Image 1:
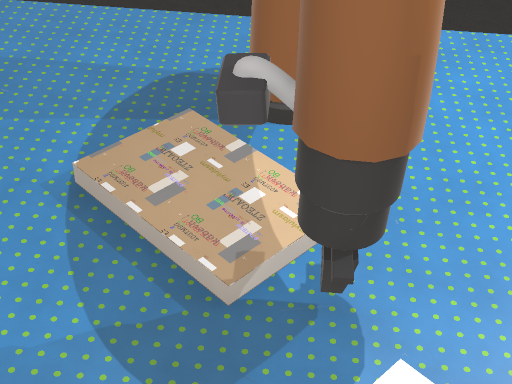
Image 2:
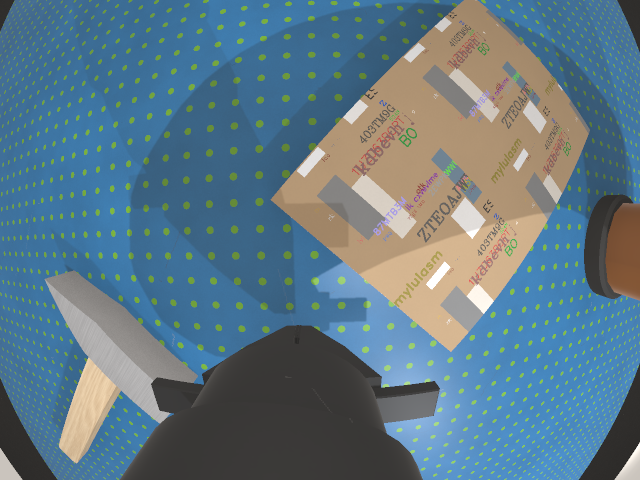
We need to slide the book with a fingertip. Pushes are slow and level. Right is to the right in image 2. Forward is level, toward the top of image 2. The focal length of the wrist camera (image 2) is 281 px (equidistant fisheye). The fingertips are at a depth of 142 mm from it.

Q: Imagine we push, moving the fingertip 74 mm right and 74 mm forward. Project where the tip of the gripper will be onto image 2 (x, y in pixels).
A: (442, 195)

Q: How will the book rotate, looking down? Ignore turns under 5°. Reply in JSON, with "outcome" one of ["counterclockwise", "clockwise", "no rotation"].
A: {"outcome": "no rotation"}
